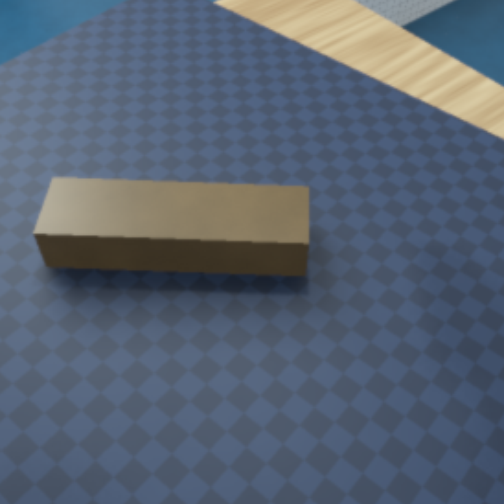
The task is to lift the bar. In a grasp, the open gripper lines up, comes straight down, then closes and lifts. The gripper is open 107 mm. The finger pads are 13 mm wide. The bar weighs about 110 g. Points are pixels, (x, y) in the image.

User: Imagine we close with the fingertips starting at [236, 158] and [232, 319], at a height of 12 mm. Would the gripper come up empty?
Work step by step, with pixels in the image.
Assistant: Way in: clear.
The fingers overlap it by 13 mm from their tips.
Width at the pads: 38 mm
Once gripped, the pads press on it head-on.
Weight: about 110 g
Center of mass: [178, 226], 28 mm horizontally from the middle of where it's gripped
The pads can hold that.
Answer: No
